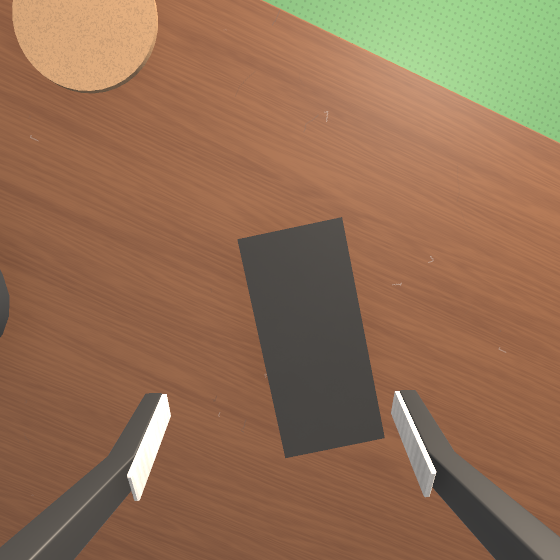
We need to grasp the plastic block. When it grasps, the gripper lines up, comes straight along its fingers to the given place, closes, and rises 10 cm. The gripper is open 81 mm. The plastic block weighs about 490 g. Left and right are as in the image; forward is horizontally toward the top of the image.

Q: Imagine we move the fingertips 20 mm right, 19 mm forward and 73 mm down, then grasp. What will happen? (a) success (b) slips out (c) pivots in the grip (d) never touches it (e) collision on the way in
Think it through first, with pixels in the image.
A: Open fingertips: (245, 315) and (385, 313)
Their height above the table: 66 mm
Way in: clear.
The fingers overlap it by 11 mm from their tips.
Width at the pads: 60 mm
Once gripped, the pads press on it about 10° from head-on.
Weight: about 490 g
Center of mass: (307, 326)
The pads can hold that.
Answer: a

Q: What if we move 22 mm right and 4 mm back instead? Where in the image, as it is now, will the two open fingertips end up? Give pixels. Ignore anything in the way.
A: (230, 416) and (452, 413)

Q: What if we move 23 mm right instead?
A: (232, 404) and (455, 401)

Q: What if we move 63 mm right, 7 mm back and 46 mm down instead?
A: (326, 377) and (487, 375)

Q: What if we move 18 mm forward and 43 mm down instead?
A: (197, 329) and (363, 327)
